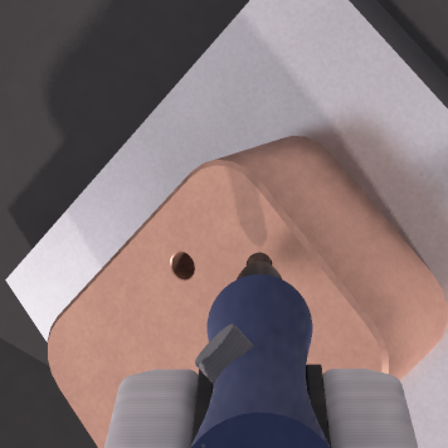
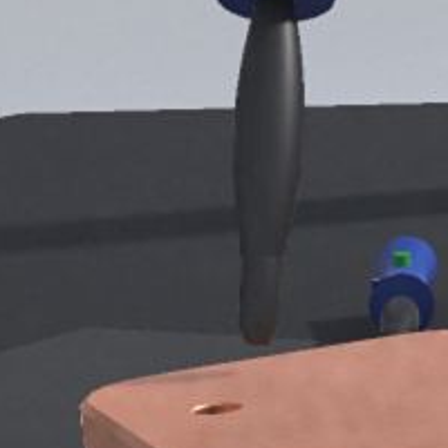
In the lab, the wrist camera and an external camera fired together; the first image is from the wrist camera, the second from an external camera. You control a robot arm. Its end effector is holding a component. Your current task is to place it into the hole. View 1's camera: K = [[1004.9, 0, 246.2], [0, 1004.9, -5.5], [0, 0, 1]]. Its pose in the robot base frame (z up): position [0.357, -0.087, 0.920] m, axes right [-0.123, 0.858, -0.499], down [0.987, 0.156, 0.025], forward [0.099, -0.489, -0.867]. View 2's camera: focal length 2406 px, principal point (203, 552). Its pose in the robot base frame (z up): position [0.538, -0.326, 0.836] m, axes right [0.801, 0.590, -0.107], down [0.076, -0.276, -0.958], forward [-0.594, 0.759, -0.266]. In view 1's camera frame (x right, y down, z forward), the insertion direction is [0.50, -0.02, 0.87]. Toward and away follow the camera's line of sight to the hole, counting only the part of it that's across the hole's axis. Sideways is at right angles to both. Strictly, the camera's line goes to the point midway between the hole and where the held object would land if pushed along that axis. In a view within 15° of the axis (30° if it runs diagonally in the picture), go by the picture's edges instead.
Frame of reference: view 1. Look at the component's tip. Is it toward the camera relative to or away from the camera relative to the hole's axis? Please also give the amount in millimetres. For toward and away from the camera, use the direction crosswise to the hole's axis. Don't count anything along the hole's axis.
toward, 14.7 mm
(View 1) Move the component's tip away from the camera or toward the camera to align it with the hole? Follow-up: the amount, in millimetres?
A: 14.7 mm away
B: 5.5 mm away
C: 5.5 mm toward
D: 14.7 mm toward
A
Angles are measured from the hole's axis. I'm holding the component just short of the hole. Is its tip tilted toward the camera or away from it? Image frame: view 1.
Away from the camera.
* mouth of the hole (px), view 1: (182, 266)
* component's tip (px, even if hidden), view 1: (259, 263)
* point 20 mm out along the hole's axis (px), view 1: (100, 304)
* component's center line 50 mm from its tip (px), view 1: (260, 371)
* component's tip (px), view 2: (257, 342)
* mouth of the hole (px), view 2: (216, 408)
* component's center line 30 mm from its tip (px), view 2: (273, 41)
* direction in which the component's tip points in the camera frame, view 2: [-0.05, 0.97, -0.22]
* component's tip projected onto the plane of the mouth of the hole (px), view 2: (260, 370)
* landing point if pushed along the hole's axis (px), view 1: (268, 259)
